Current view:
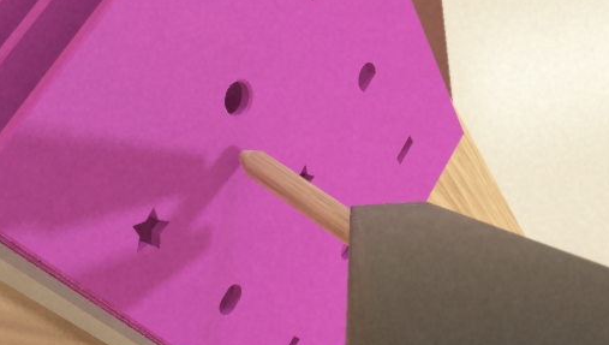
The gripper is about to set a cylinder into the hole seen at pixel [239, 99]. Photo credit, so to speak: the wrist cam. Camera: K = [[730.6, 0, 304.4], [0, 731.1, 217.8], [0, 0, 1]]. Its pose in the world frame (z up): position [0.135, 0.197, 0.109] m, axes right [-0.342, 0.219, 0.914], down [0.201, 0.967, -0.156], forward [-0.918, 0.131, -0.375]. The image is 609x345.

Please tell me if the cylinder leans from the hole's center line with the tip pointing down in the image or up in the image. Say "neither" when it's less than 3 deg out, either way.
up
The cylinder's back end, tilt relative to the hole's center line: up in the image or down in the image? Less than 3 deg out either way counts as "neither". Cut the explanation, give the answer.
down
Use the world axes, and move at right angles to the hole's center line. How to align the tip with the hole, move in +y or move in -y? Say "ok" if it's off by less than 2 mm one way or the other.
-y
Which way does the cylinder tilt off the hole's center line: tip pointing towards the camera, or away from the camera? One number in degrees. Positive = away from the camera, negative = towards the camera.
-8
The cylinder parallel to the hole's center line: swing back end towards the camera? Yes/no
yes
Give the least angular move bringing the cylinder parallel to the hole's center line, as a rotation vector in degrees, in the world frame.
[15, 2, -6]
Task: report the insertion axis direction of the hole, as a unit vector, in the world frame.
[-0.32, -0.36, -0.88]
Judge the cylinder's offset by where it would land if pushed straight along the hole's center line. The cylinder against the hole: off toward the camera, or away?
away
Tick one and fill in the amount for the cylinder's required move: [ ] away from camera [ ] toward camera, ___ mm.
Toward camera, 3.7 mm
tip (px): [242, 155]
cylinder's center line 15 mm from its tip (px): [300, 194]
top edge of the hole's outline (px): [243, 82]
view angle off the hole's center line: 47 deg
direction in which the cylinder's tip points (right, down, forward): [-0.75, -0.52, 0.42]
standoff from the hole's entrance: 1.4 mm
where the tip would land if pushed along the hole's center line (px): [237, 153]
